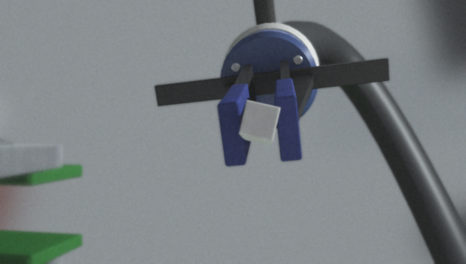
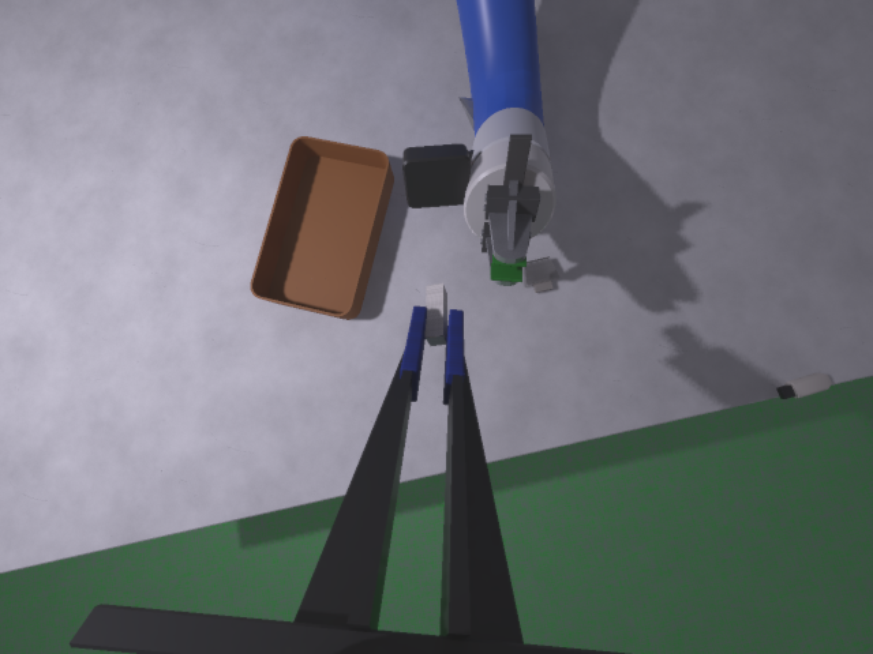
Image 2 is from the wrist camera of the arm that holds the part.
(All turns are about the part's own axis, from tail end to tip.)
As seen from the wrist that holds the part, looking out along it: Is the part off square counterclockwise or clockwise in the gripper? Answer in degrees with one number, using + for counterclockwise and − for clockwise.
19
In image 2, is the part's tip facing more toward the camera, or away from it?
Away
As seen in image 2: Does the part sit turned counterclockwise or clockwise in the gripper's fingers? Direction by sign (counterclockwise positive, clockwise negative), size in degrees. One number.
19
